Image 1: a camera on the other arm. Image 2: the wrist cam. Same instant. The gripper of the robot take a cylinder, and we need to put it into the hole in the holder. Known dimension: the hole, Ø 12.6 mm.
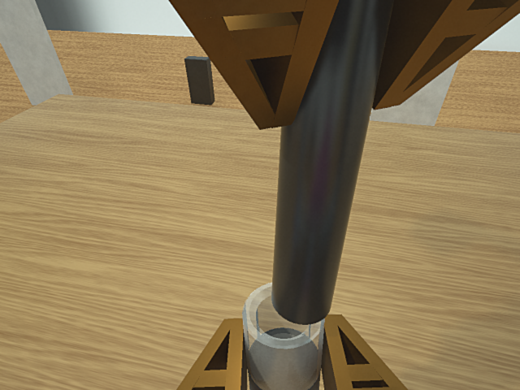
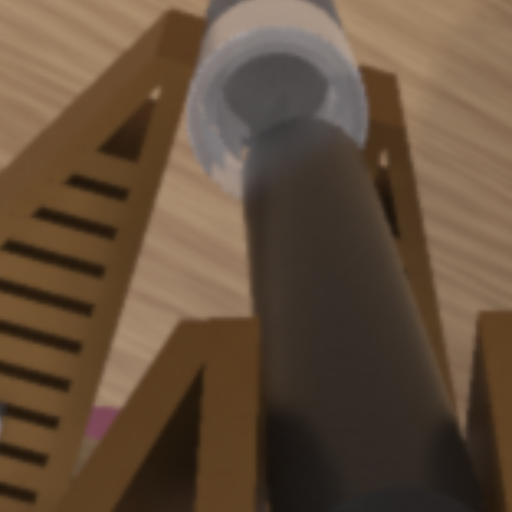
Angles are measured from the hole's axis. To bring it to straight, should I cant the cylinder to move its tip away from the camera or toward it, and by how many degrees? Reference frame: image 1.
Tip toward the camera, 2.6°
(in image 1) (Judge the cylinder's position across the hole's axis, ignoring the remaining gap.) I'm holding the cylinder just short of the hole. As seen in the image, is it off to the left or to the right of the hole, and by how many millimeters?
To the right, 3.8 mm
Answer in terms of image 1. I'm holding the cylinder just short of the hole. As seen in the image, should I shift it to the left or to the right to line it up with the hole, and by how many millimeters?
To the left, 3.8 mm
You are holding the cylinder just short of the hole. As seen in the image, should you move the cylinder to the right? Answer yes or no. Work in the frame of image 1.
No
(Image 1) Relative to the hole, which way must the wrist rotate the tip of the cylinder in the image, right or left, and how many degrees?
Right, 4.0 degrees
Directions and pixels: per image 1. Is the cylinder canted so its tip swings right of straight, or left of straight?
Left
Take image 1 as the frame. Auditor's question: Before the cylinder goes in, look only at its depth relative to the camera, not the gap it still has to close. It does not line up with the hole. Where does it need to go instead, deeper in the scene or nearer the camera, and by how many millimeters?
Deeper in the scene, 2.8 mm
